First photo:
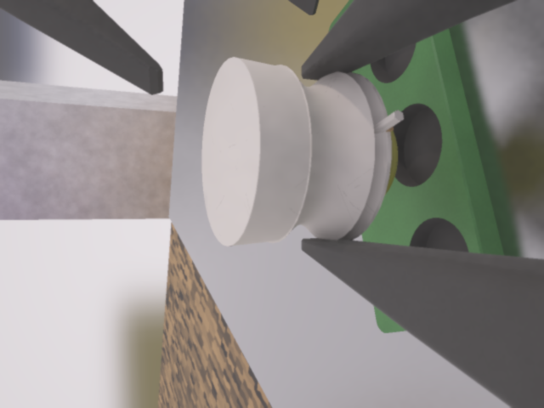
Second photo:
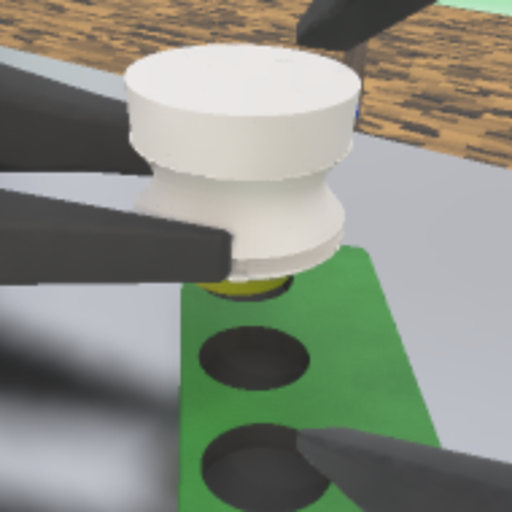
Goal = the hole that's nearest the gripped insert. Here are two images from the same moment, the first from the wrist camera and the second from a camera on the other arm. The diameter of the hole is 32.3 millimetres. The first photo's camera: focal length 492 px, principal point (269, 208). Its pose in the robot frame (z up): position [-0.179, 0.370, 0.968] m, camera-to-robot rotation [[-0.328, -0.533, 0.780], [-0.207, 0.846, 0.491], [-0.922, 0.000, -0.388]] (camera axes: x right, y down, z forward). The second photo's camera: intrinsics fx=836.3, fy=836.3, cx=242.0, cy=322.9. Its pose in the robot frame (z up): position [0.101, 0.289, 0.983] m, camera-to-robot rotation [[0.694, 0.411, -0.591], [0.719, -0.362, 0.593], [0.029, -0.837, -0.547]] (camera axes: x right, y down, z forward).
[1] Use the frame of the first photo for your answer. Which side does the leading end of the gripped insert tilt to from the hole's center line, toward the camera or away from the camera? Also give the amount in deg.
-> 0 degrees

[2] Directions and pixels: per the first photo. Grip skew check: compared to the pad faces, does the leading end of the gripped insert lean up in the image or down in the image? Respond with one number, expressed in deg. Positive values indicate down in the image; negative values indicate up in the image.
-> 0

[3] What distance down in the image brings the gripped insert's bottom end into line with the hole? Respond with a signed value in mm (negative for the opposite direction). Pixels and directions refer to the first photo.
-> -6.1

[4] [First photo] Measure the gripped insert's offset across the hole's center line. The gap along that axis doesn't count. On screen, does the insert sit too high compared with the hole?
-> No

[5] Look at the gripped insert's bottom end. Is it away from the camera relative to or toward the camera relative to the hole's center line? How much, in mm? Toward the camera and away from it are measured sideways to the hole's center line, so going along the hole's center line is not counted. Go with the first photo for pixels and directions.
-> toward, 8.4 mm
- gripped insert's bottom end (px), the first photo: (371, 160)
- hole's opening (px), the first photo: (412, 145)
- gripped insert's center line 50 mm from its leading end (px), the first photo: (237, 153)
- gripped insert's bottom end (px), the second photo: (237, 267)
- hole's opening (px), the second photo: (254, 356)
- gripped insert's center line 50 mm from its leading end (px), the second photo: (242, 92)
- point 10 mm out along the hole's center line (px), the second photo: (255, 327)
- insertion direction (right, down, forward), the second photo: [-0.03, 0.84, 0.55]
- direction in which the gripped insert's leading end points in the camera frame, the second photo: [-0.03, 0.84, 0.55]
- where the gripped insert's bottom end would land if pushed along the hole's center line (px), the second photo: (235, 338)
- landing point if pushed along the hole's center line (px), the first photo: (425, 162)

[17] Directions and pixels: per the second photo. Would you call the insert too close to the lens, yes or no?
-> No

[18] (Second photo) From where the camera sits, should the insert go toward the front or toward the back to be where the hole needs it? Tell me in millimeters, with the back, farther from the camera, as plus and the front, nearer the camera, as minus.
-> -8.7 mm
